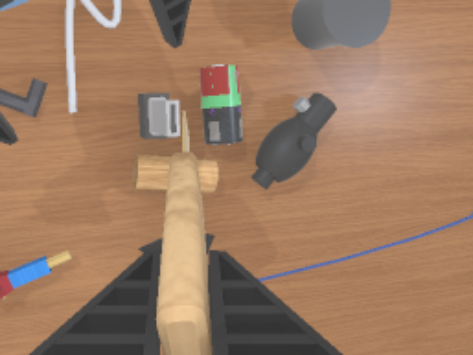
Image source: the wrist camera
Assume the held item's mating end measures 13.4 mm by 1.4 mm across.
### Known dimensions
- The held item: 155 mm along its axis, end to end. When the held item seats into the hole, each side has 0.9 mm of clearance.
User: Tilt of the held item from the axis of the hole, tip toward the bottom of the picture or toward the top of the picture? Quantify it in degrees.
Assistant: 15 degrees up
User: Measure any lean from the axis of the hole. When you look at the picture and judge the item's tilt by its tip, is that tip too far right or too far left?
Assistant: The tip is too far right.
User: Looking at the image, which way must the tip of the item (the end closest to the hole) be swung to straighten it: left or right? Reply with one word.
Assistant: left
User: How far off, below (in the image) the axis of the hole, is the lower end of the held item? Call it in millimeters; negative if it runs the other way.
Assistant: 1.2
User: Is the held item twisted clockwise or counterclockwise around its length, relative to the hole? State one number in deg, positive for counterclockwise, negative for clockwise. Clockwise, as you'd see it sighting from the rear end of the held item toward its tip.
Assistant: 9
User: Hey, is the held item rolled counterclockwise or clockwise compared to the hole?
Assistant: Counterclockwise
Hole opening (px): [173, 118]
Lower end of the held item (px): [186, 121]
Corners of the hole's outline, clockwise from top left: [169, 104], [175, 104], [176, 132], [170, 133]
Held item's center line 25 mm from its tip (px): [186, 138]
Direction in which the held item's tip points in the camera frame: [0.00, -0.42, 0.91]
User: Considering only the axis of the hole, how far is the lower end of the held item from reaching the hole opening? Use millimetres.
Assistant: Unclear when looking along the axis: roughly 9 to 34 mm. A look from the side would help.
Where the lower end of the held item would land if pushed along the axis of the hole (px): [179, 120]
